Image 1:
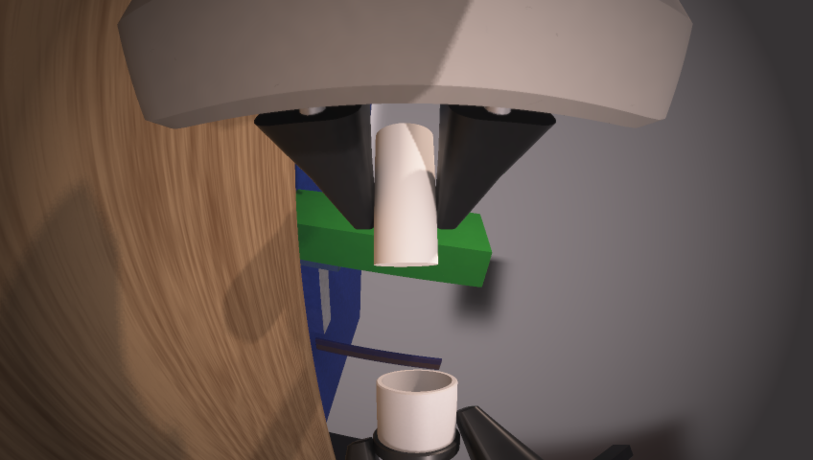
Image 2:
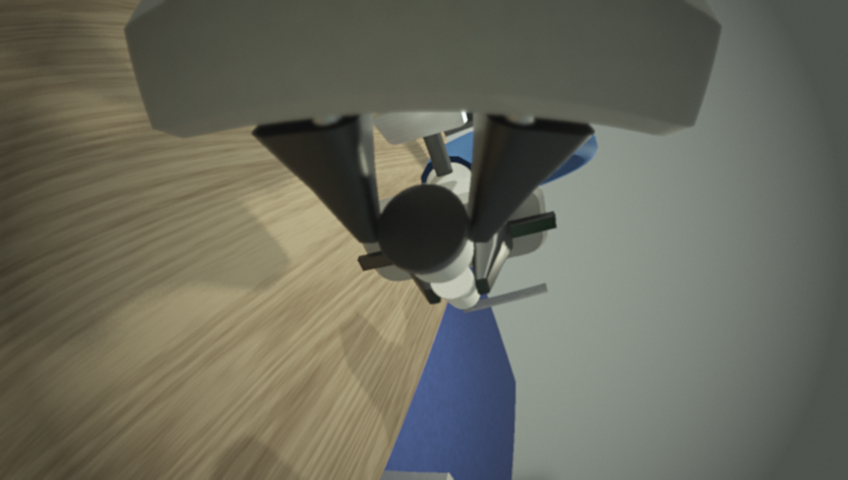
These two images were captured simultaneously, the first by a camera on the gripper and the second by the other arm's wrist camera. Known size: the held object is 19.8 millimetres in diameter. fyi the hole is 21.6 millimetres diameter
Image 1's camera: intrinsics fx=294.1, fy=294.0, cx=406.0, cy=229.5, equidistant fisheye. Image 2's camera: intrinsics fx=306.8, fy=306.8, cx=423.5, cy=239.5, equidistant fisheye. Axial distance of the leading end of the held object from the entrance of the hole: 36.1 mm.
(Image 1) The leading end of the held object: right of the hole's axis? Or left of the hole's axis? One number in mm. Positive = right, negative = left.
-3.2
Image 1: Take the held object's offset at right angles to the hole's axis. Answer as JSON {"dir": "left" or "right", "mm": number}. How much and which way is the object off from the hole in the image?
{"dir": "left", "mm": 3.2}
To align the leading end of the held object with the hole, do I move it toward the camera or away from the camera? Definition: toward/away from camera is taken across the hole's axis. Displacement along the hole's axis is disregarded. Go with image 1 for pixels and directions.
toward
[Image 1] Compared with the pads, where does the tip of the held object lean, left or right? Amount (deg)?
right, 0.6°
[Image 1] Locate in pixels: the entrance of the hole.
[416, 380]
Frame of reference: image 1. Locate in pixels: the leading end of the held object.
[405, 264]
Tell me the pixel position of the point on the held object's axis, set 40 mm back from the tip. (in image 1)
[404, 146]
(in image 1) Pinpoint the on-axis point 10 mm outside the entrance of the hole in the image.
[416, 349]
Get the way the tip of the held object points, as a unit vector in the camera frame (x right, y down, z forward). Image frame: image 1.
[0.01, 0.98, -0.18]
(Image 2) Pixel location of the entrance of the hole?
[439, 250]
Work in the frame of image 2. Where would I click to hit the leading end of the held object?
[450, 277]
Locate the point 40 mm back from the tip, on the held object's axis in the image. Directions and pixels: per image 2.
[462, 292]
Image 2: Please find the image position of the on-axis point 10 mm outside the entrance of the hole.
[445, 258]
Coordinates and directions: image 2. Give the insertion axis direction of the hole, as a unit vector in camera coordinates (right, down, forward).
[-0.27, -0.34, -0.90]
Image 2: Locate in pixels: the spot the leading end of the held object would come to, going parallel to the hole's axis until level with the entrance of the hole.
[431, 255]
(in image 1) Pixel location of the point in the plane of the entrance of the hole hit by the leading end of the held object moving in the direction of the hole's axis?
[406, 378]
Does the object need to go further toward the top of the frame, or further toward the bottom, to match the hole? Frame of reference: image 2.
Further toward the top
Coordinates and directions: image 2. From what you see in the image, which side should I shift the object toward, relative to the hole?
The right
